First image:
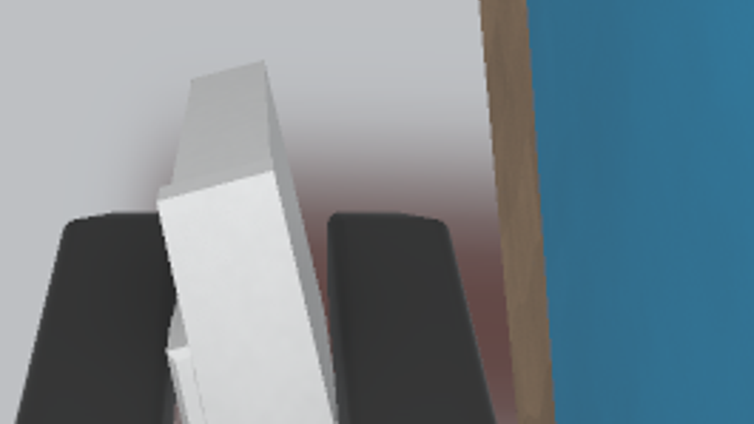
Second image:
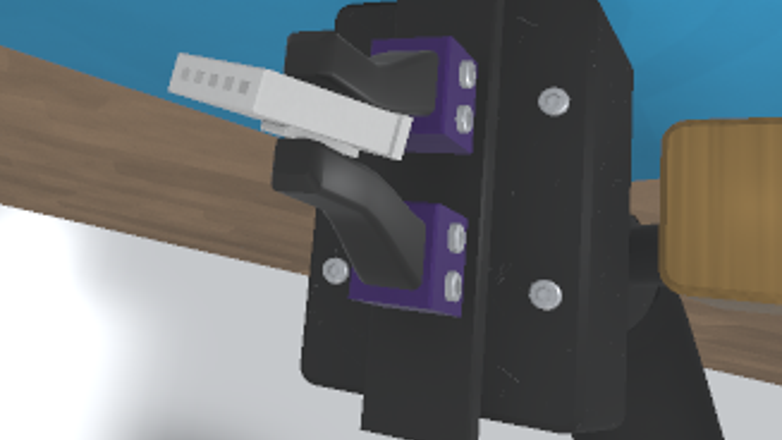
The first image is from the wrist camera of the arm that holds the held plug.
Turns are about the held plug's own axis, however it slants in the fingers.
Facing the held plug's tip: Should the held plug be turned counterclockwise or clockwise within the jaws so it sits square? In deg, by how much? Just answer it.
14° counterclockwise
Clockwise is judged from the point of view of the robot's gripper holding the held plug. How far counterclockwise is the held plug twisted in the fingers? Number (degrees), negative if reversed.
14
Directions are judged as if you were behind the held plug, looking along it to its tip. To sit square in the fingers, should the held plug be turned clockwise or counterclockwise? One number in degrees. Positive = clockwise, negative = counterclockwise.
14
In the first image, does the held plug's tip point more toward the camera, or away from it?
away
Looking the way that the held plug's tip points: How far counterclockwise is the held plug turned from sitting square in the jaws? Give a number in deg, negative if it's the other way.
14
